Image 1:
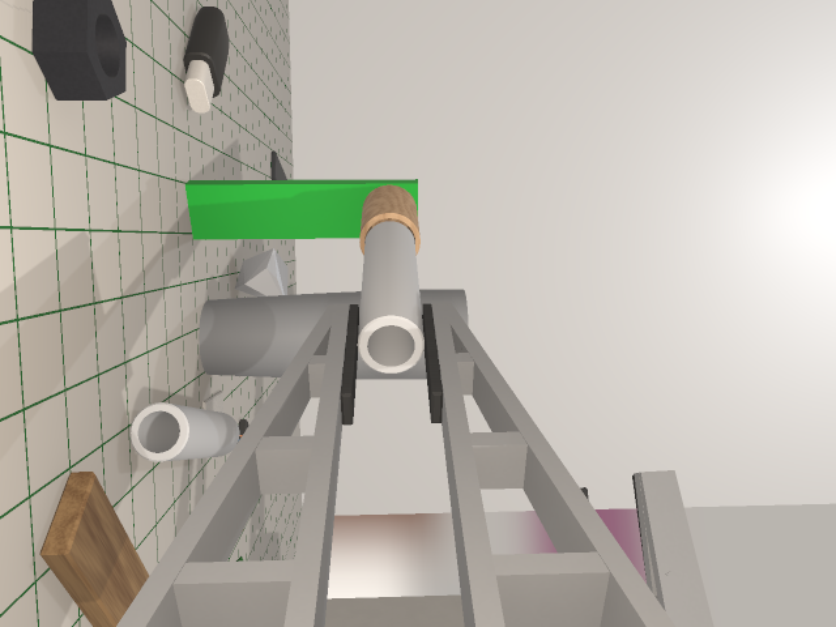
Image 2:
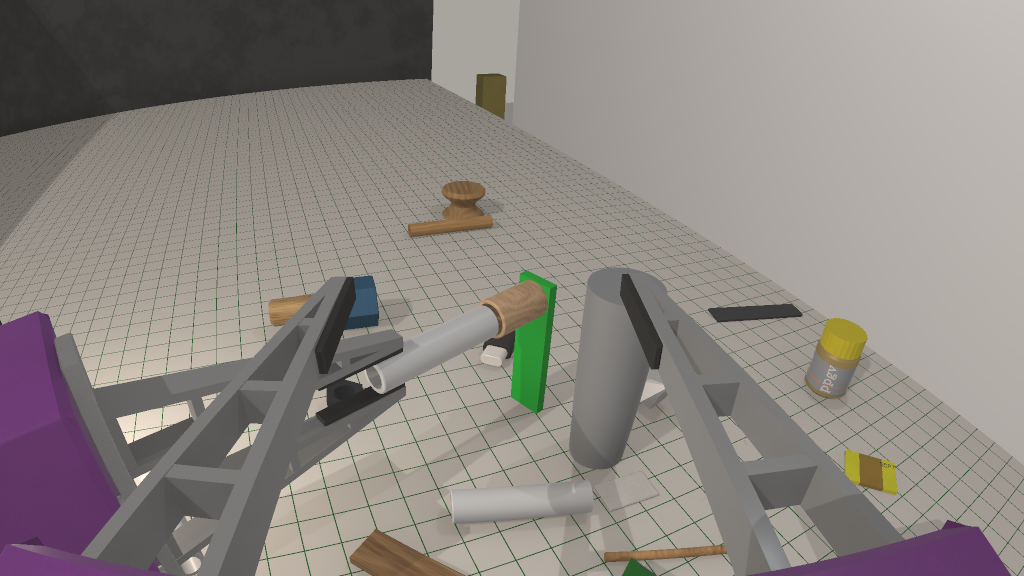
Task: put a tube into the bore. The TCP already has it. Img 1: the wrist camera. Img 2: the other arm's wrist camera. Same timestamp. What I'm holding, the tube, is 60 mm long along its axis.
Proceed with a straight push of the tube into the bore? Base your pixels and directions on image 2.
Yes. It's lined up and straight, so push it straight in.
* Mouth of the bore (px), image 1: [390, 242]
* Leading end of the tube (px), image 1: [389, 244]
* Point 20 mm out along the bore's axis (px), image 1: [390, 269]
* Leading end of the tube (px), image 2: [486, 321]
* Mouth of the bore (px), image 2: [490, 319]
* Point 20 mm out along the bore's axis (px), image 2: [456, 336]
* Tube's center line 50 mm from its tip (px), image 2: [394, 366]
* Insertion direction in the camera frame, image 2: [0.69, -0.31, 0.65]
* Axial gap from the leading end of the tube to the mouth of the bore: 2.1 mm
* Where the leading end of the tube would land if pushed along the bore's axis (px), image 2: [490, 319]
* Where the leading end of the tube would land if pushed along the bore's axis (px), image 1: [389, 242]
